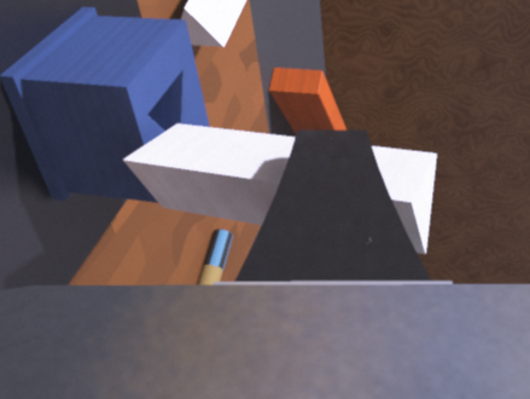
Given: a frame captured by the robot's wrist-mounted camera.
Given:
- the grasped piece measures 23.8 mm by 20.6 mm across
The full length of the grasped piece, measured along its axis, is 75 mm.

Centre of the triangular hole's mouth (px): (173, 109)
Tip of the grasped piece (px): (155, 163)
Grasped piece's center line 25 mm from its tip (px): (235, 175)
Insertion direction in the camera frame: [-0.97, -0.06, 0.24]
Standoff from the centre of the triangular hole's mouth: 0.51 cm
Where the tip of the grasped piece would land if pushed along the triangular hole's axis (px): (139, 161)
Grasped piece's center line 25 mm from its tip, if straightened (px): (241, 172)

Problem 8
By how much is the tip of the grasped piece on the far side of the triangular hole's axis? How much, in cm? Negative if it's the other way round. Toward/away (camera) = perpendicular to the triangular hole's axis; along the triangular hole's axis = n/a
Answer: -1.67

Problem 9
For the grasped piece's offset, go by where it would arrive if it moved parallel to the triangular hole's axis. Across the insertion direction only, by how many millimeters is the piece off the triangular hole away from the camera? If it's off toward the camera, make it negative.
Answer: -16.7 mm

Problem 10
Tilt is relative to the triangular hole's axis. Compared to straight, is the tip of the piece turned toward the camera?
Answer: No

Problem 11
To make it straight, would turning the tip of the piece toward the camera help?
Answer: Yes

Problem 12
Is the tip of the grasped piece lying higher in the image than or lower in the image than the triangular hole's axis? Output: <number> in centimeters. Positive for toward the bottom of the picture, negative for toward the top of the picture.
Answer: 1.58

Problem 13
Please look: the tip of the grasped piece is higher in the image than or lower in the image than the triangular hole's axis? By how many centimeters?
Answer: 1.58 cm lower

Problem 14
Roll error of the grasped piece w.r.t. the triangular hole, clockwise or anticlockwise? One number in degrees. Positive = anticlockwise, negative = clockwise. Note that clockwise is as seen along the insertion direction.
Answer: -13.7

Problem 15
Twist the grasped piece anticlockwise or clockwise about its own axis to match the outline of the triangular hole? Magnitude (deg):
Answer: 13.7° anticlockwise

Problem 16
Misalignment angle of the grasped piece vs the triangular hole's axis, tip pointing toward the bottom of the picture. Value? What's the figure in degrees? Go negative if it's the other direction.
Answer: -1.5
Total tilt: 8.2°
